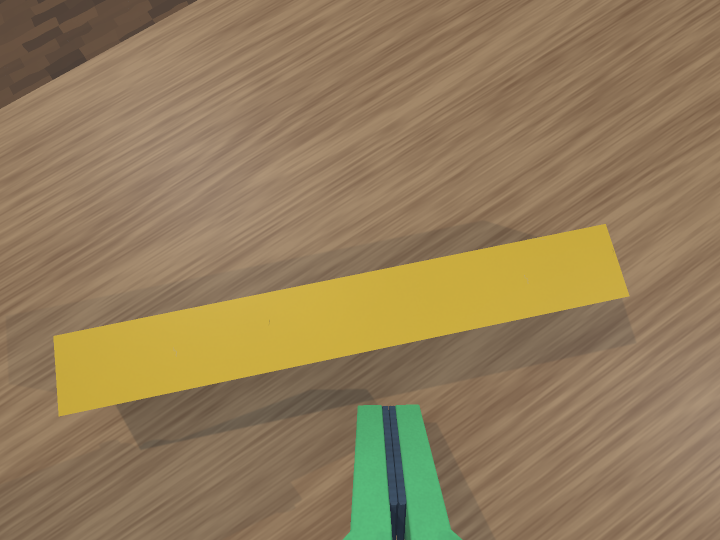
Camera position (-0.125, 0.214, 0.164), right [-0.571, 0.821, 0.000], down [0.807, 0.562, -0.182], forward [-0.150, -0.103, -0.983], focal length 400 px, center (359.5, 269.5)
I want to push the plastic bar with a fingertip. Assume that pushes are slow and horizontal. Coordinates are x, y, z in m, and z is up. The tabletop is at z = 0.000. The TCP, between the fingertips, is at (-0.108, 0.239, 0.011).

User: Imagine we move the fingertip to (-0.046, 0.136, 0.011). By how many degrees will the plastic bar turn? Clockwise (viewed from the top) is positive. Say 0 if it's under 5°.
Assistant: 0

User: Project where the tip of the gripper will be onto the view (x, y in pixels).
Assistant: (61, 400)
